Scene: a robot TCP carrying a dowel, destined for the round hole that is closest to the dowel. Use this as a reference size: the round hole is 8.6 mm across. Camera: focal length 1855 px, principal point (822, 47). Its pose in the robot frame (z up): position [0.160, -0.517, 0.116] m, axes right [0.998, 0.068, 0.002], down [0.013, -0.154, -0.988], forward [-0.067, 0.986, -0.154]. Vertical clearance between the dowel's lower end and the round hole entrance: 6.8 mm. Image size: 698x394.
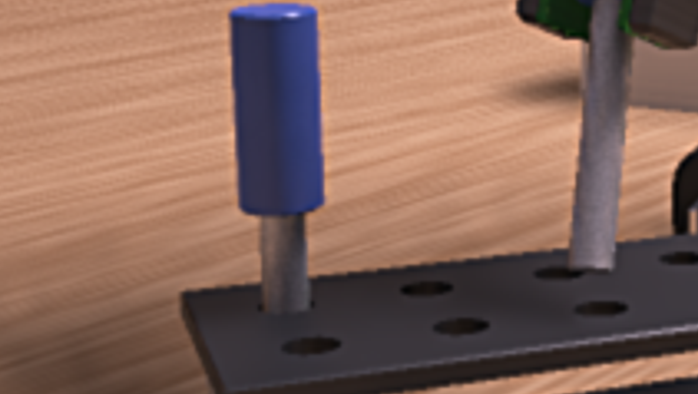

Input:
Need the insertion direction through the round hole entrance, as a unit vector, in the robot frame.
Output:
[0.00, 0.00, -1.00]

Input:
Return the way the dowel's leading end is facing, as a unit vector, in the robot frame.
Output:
[-0.05, -0.35, -0.93]

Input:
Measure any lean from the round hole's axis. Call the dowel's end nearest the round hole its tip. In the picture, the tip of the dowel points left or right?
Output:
left

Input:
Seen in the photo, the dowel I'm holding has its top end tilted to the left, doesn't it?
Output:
No

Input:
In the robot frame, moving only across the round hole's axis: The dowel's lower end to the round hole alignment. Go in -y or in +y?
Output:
+y

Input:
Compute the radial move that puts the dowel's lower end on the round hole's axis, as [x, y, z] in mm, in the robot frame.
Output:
[1.2, 2.8, 0.0]

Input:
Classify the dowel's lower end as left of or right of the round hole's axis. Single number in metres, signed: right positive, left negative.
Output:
-0.0017

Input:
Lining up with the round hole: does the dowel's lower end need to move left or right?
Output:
right

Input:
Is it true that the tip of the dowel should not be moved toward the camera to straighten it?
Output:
Yes

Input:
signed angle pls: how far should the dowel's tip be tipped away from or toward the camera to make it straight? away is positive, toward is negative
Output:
+20°
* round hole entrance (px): (601, 308)
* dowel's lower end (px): (589, 271)
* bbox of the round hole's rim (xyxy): [573, 300, 628, 316]
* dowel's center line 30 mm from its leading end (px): (608, 80)
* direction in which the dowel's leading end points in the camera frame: [-0.07, 0.98, -0.20]
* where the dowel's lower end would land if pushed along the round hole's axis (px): (590, 313)
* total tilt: 21 degrees
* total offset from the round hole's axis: 0.0030 m
